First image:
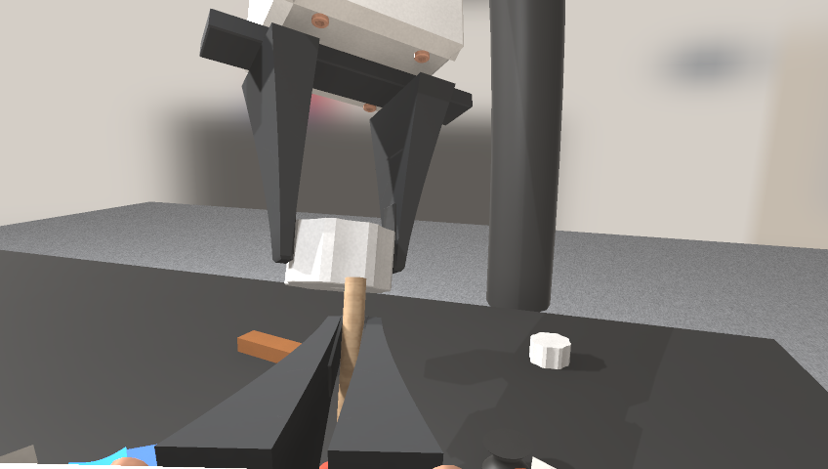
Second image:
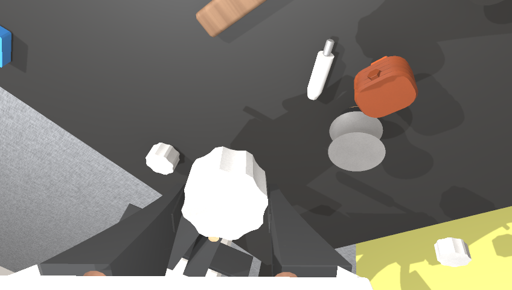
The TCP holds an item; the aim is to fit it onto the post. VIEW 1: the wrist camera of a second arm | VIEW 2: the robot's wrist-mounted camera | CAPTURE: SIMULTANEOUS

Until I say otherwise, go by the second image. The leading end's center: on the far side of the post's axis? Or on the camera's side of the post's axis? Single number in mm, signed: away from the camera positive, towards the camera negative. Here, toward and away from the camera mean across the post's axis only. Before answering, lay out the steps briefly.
The second image: leading end at (227, 180), post at (213, 237)
The first image: leading end at (337, 288), post at (355, 278)
Let g be the gap along the axis, d the offset away from the second image's camera, and s the offset to the right in the second image
s ≈ 1.9 mm
In the second image it looks -23.3 mm out along the axis: 0.65 g + 0.76 d - 0.01 s = -23.3
In the first image it looks -3.1 mm out along the axis: 0.99 g + 0.13 d - 0.03 s = -3.1
Solving: g = 1.1 mm, d = -31.5 mm
Answer: -31.5
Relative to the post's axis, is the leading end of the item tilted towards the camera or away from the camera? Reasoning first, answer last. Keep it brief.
If it were straight, the item would be seen about 30° from end-on
It's seen about 33° from end-on
Its back end leans 33 - 30 = 3° away from the camera, so its leading end points towards the camera
Answer: Towards
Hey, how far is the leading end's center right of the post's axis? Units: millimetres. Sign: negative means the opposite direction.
1.9
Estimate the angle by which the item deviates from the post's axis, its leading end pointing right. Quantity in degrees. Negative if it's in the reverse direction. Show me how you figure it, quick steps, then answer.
Leading end at (227, 180)
10 mm back along its center line: (226, 194)
If it were straight, that would be at (225, 193)
The difference has a component of 0.6 px right
At about 2.57 px/mm, that's 0.6 / 2.57 = 0.2 mm
Its back end leans asin(0.2 / 10) = 1° that way, so its leading end points left
Answer: -1
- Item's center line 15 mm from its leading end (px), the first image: (342, 239)
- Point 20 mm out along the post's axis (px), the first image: (360, 198)
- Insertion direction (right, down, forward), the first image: [-0.03, 0.97, -0.22]
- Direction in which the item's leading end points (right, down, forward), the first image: [-0.06, 0.98, -0.19]
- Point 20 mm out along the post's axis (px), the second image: (207, 270)
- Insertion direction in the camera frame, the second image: [-0.01, -0.39, 0.92]
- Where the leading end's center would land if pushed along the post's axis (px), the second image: (228, 179)
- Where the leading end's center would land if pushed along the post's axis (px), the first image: (337, 291)
